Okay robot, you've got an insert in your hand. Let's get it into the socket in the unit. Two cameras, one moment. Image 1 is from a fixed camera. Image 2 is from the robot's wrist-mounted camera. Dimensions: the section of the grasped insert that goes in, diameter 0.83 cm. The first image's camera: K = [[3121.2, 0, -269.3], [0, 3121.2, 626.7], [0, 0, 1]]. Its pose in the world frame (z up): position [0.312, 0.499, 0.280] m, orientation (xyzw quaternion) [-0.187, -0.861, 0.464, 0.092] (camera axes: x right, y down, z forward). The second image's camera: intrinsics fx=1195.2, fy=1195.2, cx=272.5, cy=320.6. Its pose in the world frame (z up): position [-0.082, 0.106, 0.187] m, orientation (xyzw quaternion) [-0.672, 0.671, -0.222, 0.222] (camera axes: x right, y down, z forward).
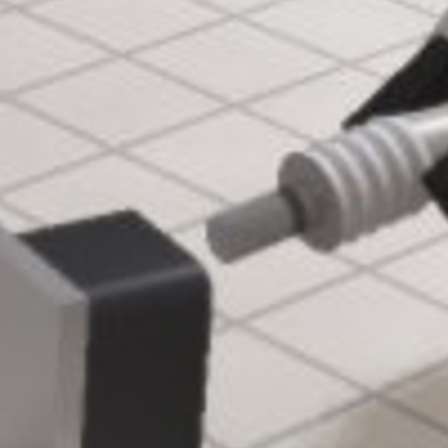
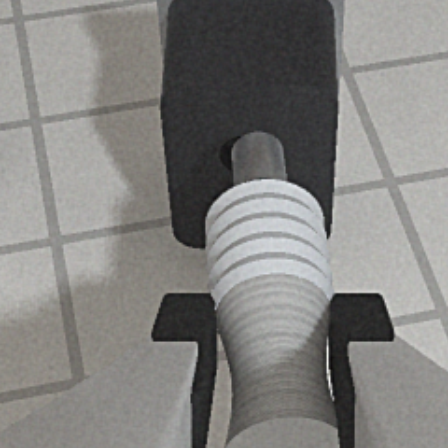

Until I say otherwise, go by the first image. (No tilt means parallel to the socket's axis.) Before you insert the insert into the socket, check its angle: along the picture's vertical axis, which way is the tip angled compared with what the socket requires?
Down

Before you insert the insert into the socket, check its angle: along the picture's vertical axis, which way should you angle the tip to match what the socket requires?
Up
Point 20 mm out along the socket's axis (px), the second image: (244, 243)

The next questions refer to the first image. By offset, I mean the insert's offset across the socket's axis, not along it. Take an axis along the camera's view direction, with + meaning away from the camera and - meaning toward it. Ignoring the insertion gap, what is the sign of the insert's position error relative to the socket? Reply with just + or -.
-

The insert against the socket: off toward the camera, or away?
toward the camera
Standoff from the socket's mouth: 11.0 mm
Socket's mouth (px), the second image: (246, 155)
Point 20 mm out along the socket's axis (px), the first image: (267, 300)
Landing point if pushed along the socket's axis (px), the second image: (257, 104)
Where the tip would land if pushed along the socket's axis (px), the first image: (161, 254)
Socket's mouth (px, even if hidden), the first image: (163, 325)
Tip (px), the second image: (257, 151)

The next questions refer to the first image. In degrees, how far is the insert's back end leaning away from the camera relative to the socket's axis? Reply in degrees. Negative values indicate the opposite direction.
-1
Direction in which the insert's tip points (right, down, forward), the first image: [-0.87, 0.39, -0.30]
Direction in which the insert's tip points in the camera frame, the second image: [-0.07, -0.71, 0.70]
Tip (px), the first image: (219, 241)

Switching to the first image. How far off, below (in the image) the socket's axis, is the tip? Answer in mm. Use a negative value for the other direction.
-11.3

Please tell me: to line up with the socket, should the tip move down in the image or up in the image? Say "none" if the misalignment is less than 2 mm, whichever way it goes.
Down
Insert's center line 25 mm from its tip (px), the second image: (267, 255)
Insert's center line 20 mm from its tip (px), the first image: (318, 199)

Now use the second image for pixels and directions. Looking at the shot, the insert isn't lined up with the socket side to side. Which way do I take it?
Left

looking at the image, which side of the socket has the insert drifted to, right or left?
right
